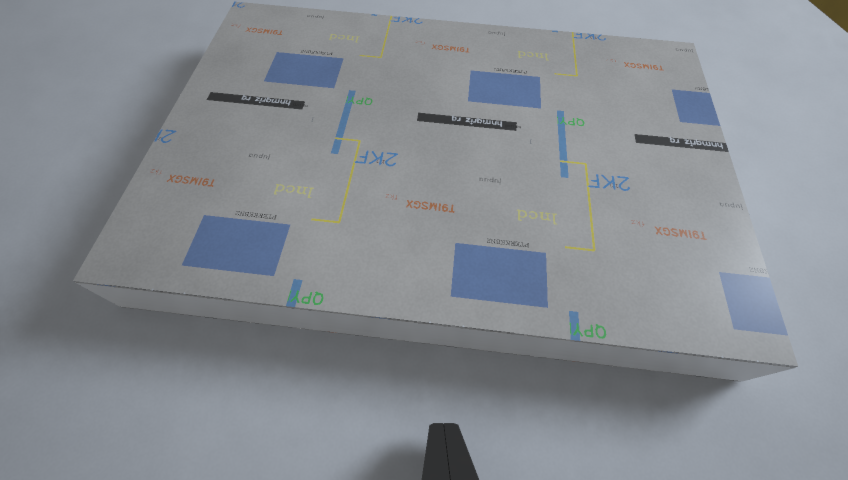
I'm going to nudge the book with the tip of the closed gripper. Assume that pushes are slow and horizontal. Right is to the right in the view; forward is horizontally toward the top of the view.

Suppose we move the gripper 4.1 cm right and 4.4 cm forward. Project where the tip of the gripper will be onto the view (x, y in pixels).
(563, 286)

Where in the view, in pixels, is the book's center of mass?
(443, 158)

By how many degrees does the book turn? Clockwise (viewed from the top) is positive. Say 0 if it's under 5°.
-14

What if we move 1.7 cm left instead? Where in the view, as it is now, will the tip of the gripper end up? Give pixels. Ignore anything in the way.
(381, 434)

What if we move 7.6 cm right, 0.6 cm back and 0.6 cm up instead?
(739, 457)
